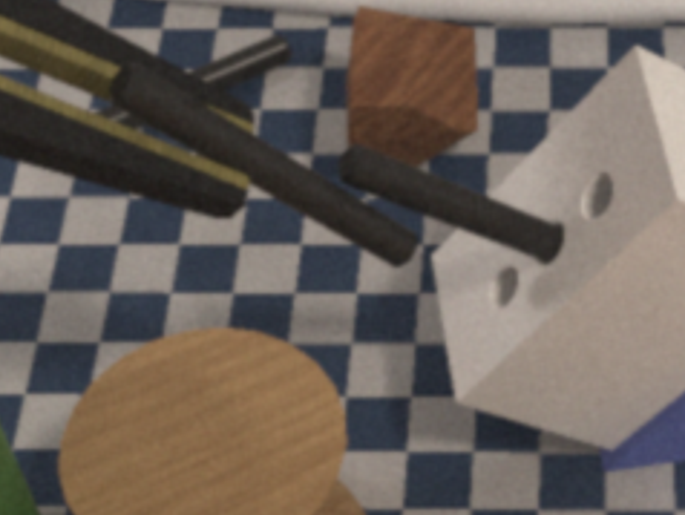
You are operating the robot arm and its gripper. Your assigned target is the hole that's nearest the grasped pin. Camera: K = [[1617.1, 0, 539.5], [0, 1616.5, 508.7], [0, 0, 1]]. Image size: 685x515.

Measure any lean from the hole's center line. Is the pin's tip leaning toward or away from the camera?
It's leaning away from the camera.

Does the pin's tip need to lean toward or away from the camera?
It needs to lean toward the camera.

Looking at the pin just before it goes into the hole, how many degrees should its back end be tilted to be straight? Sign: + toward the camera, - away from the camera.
-9°

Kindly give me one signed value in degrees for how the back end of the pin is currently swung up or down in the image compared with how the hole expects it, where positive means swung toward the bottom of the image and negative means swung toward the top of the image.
-8°

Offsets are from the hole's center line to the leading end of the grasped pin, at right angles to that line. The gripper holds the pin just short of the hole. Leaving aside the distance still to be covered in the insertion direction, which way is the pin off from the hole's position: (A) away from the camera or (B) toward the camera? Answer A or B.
B

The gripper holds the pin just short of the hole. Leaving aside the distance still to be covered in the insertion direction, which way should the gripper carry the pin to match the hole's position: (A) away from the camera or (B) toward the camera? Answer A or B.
A
